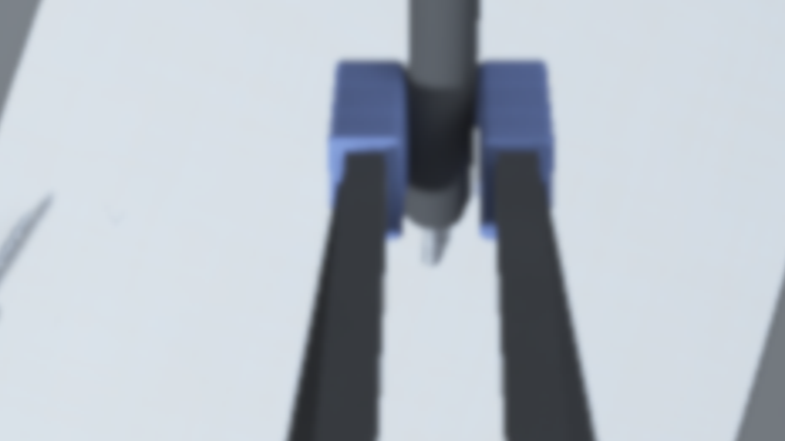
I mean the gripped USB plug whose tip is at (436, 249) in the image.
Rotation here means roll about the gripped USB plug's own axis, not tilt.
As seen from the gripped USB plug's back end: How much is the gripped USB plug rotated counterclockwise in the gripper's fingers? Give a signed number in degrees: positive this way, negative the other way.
-15
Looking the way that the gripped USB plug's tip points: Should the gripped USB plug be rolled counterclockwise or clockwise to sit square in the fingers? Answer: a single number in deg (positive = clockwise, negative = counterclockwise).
-15
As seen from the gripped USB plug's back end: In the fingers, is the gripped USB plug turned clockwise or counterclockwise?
Clockwise
